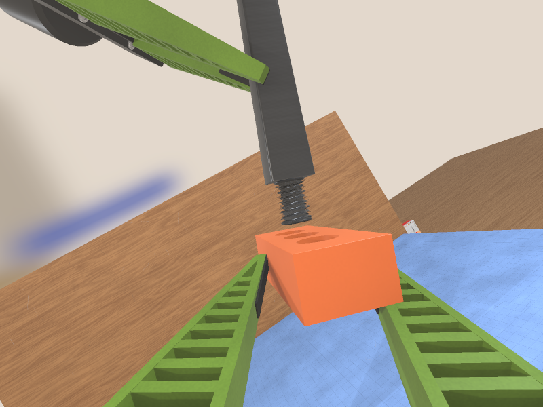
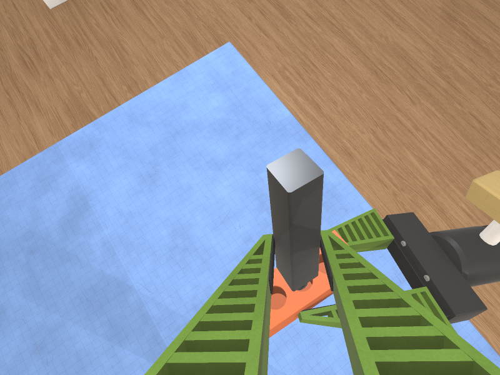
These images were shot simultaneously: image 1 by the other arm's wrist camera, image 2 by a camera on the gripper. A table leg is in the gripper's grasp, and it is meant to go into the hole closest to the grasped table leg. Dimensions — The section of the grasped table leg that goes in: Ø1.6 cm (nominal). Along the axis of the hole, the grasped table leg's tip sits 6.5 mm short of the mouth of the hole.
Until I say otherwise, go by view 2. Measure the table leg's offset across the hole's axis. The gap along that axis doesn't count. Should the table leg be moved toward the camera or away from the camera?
away from the camera
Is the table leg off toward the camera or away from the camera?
toward the camera
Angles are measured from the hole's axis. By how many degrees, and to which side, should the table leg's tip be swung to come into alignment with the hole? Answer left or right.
2 degrees, right
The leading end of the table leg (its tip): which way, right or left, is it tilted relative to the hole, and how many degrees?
Left, 2°
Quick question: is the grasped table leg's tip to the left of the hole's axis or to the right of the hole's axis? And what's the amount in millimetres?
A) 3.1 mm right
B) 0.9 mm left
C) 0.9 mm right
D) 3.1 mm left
D
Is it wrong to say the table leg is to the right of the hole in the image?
Yes
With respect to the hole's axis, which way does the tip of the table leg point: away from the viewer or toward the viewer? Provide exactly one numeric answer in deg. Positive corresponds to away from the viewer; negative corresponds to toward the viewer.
0
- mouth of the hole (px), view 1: (301, 235)
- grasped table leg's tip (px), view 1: (296, 222)
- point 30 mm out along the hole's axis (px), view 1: (290, 174)
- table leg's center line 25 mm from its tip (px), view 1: (287, 172)
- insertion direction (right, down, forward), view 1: [0.17, 0.99, -0.01]
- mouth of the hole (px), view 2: (301, 279)
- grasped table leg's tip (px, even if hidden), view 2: (297, 280)
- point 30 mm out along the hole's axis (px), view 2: (300, 266)
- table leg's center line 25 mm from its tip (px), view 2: (296, 268)
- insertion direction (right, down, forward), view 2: [0.17, 0.58, 0.80]
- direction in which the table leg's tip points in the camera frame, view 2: [0.14, 0.58, 0.80]
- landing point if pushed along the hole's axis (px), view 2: (297, 282)
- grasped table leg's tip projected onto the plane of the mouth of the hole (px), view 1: (299, 234)
